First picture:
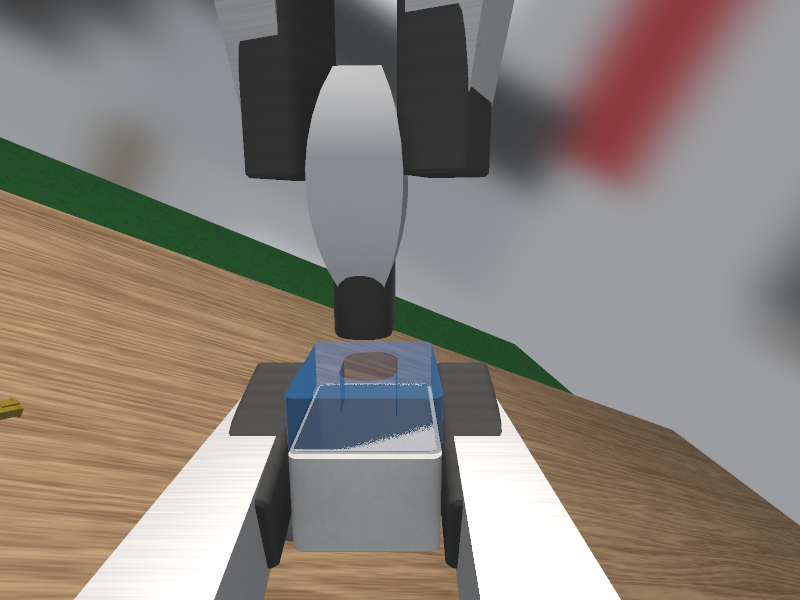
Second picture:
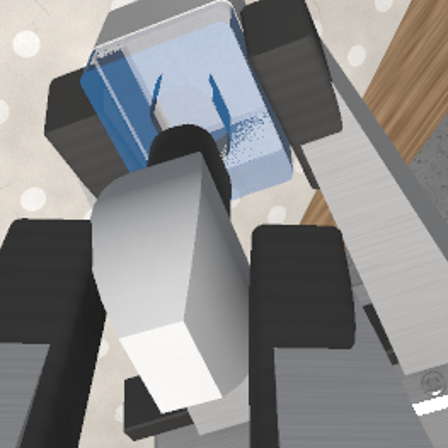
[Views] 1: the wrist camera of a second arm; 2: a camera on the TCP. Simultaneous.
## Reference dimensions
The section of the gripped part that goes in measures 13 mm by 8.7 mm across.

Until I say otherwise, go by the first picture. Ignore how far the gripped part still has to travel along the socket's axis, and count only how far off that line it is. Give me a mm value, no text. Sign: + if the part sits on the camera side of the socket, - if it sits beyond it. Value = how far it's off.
1.8

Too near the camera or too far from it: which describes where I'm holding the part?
Too near the camera.
